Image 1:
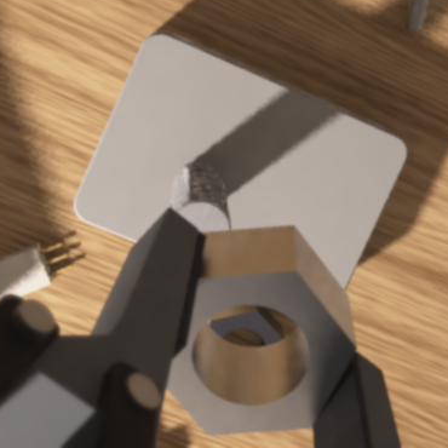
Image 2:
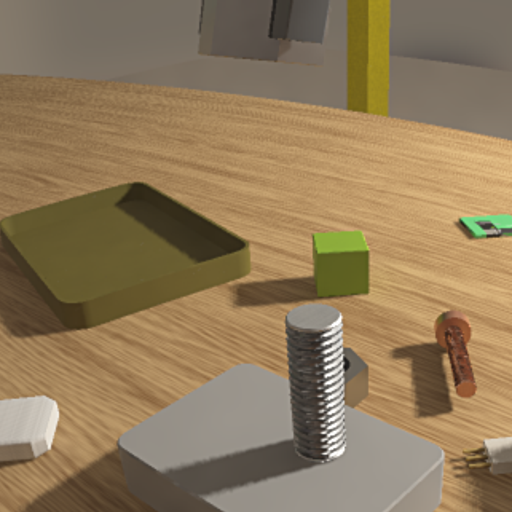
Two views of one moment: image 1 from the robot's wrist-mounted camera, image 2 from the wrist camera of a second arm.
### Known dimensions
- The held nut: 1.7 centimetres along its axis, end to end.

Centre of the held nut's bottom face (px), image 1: (253, 302)
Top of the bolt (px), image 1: (199, 231)
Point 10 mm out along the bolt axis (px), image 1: (200, 241)
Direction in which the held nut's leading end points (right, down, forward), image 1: [0.00, -0.30, 0.95]
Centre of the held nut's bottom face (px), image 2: (259, 59)
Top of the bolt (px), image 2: (313, 315)
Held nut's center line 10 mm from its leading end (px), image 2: (263, 25)
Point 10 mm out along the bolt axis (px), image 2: (312, 289)
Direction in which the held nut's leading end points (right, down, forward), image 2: [-0.15, 0.91, 0.40]
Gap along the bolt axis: 88 mm
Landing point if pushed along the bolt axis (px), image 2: (274, 329)
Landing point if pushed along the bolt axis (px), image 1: (231, 192)

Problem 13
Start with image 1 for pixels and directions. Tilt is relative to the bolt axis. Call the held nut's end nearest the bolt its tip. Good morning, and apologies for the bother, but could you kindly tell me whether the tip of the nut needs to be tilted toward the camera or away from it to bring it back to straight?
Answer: Away

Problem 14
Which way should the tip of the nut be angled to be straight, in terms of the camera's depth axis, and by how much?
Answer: Away from the camera, 10°

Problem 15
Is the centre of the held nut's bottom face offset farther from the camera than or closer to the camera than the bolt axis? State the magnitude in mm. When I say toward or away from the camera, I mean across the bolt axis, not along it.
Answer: 11 mm closer

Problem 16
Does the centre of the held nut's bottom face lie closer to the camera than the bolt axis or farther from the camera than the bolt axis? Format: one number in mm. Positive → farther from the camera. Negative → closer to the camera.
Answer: -11

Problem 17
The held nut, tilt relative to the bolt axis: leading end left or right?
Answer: Right

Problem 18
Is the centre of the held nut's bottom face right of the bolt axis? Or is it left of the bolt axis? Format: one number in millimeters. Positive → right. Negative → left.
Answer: +11

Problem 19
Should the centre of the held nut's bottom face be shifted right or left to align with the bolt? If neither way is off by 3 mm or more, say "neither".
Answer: Left

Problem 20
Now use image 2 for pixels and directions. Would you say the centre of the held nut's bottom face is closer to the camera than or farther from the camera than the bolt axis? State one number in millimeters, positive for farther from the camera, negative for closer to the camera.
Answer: -8

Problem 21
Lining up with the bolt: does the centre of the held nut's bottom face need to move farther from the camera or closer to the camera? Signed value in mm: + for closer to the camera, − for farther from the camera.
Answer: -8
